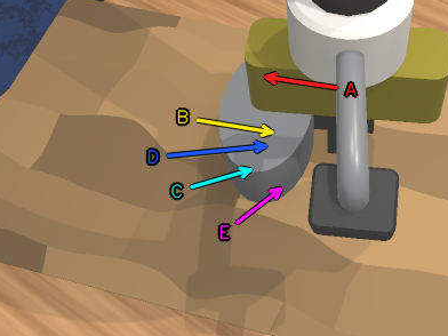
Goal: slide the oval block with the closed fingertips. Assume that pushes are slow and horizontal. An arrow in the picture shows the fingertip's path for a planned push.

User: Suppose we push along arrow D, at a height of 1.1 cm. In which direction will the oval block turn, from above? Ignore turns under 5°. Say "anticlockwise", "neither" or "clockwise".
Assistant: anticlockwise
